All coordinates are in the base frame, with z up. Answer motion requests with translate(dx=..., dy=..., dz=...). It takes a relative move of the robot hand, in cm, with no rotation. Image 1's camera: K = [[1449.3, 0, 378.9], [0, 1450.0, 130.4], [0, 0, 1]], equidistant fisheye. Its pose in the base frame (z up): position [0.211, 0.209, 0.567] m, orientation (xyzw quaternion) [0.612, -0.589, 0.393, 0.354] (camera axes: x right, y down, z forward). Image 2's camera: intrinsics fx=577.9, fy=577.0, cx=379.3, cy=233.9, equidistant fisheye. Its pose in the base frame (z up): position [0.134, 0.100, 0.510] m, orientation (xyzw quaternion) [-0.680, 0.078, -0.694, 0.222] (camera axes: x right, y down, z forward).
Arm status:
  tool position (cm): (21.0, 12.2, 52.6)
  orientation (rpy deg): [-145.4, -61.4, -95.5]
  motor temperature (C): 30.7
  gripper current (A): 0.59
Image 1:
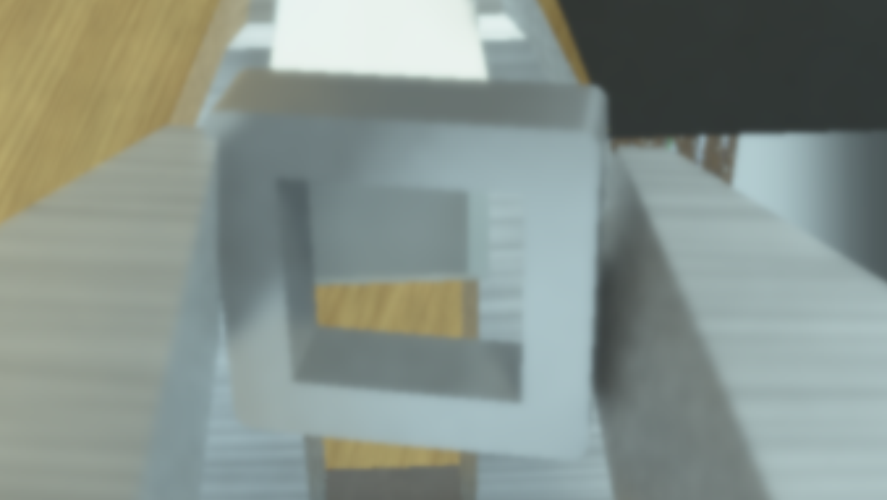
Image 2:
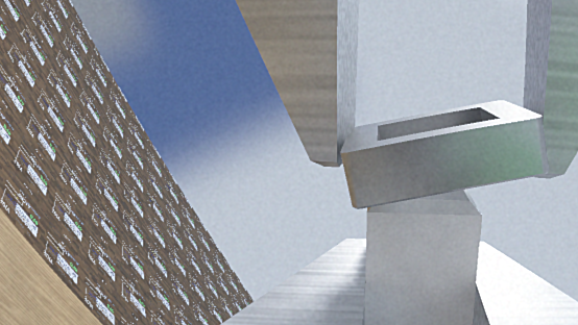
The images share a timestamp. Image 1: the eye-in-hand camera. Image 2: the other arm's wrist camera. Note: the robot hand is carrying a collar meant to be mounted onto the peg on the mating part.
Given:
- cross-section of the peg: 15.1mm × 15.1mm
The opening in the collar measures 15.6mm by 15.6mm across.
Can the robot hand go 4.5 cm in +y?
translate(dx=0.0, dy=4.5, dz=0.0)
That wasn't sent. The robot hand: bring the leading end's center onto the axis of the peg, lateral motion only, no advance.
translate(dx=0.1, dy=0.2, dz=-0.2)
